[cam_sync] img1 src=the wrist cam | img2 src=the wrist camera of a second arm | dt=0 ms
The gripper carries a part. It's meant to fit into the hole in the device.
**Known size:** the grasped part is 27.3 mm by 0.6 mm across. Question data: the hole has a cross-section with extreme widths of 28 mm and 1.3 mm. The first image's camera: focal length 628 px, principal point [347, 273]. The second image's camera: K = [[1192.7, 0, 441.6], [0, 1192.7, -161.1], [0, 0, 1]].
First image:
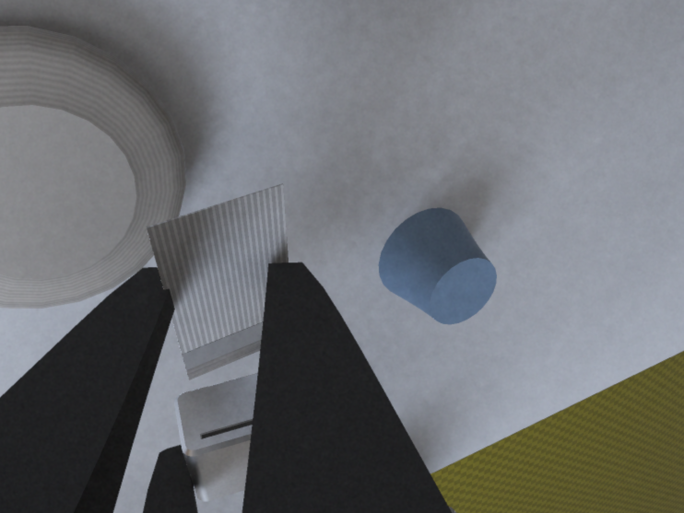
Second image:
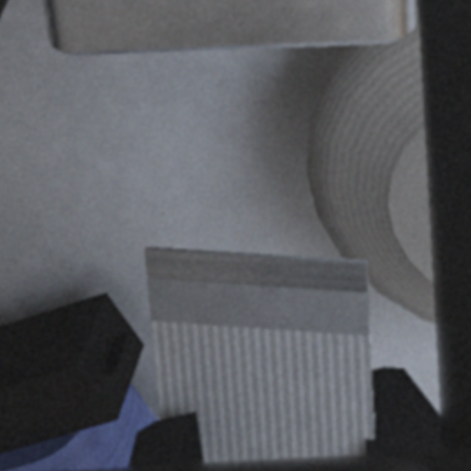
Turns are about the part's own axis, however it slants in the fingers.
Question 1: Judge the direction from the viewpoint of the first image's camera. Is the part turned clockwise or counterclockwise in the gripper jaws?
counterclockwise
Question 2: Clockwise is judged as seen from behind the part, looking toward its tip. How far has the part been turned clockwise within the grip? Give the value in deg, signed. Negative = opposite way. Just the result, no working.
-26
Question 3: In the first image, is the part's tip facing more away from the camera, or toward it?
away
